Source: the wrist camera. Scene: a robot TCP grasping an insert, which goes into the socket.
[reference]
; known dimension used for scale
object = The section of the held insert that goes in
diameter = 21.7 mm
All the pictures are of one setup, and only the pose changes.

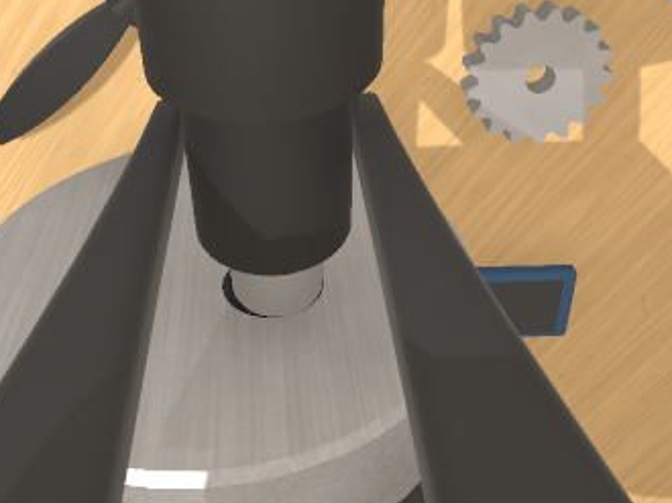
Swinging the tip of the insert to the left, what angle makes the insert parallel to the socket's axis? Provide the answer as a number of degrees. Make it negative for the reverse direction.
+1

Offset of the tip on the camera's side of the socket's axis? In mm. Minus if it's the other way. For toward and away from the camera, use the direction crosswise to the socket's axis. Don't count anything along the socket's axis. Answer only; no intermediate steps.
+2.0
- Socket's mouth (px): x=272, y=283
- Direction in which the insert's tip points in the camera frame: [0.04, 0.85, 0.52]

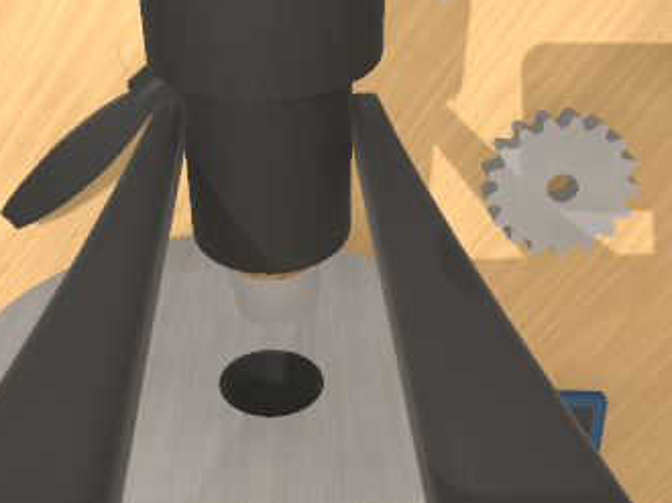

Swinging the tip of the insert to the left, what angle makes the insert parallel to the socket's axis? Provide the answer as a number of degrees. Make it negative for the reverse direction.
+1

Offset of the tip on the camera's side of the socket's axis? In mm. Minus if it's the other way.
-5.2
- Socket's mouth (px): x=271, y=381
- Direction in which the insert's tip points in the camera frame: [0.03, 0.90, 0.43]

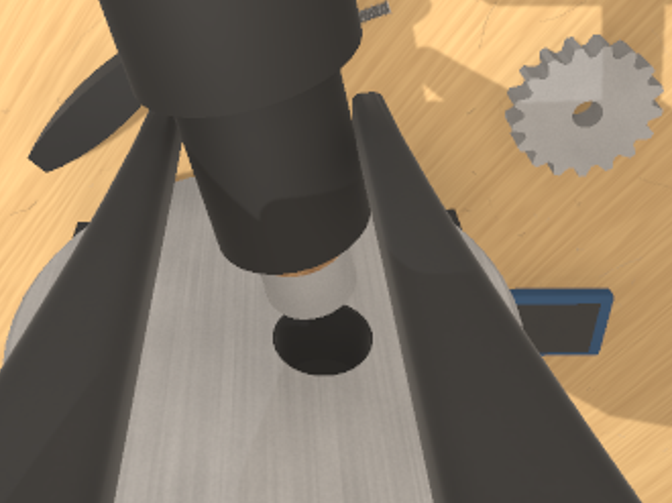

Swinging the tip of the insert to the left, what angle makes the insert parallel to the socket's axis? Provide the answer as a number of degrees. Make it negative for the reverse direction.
+12

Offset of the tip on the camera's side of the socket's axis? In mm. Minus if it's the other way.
+0.1
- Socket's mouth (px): x=322, y=336
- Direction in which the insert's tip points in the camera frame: [0.23, 0.86, 0.46]

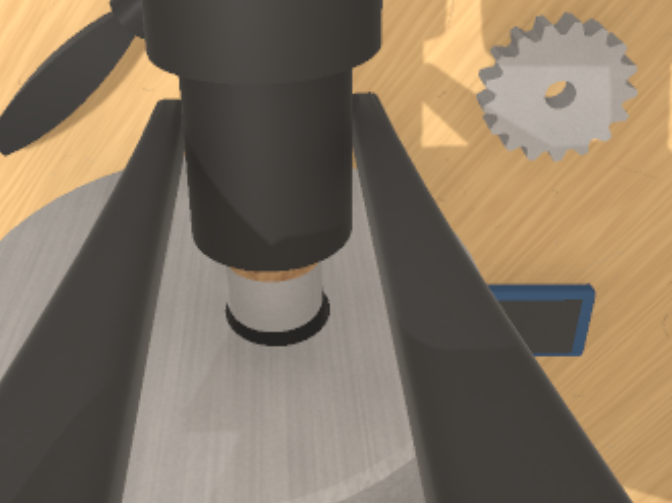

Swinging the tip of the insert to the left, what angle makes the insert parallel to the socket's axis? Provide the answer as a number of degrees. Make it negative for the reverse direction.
0

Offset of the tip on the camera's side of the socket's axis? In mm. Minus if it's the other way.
+2.4
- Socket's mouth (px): x=277, y=308
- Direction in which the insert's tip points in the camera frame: [0.03, 0.94, 0.35]
